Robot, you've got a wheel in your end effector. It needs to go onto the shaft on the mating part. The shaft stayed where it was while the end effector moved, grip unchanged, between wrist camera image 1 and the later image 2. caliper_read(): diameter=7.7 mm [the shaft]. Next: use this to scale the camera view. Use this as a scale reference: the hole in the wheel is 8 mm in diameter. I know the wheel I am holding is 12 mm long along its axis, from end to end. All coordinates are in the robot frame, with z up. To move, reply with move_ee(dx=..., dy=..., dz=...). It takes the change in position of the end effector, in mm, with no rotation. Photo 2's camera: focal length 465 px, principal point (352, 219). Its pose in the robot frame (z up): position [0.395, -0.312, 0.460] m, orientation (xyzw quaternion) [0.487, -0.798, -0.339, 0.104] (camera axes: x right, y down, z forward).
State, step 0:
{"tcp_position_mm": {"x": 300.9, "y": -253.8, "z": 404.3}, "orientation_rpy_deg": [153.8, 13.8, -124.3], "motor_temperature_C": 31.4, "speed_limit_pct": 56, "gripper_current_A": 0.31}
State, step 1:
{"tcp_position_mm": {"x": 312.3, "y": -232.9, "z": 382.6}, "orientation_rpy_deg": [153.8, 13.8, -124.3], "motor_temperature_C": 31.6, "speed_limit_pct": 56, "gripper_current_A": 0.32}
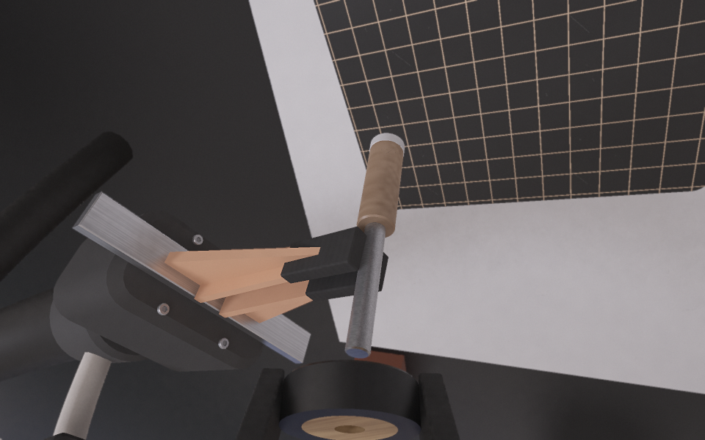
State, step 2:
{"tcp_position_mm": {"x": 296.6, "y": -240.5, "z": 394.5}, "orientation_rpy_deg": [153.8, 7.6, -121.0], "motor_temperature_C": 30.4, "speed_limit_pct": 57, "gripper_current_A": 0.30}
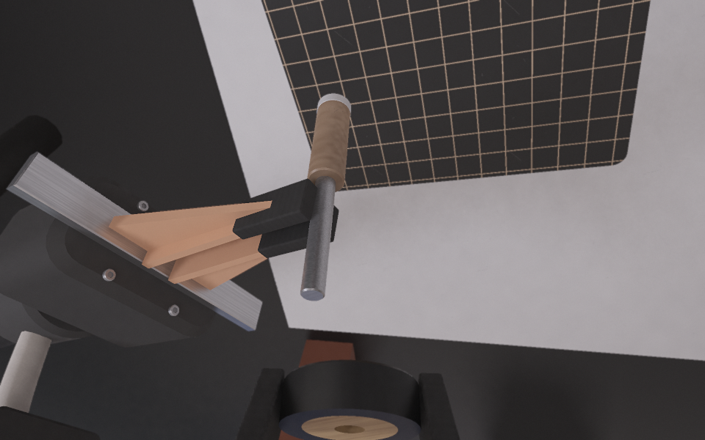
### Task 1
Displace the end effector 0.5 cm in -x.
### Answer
move_ee(dx=-5.0, dy=0.0, dz=0.0)
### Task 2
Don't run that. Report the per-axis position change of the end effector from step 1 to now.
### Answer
{"x": -15.7, "y": -7.6, "z": 11.9}
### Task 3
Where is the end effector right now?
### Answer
{"x": 296.6, "y": -240.5, "z": 394.5}
